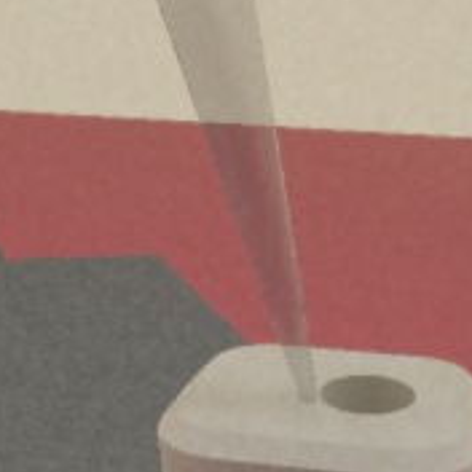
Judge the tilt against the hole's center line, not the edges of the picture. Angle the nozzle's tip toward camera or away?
toward
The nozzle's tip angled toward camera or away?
away
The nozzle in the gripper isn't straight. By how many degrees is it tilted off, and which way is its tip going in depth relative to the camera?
13°, tip away from the camera
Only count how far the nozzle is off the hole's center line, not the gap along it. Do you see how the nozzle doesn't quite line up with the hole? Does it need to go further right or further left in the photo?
It needs to go further right.
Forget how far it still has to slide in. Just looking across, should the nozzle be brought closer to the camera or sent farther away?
farther away
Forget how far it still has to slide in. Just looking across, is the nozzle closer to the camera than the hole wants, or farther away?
closer
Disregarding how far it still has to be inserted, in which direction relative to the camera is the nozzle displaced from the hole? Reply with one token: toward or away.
toward
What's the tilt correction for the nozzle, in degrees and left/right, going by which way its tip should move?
11° left
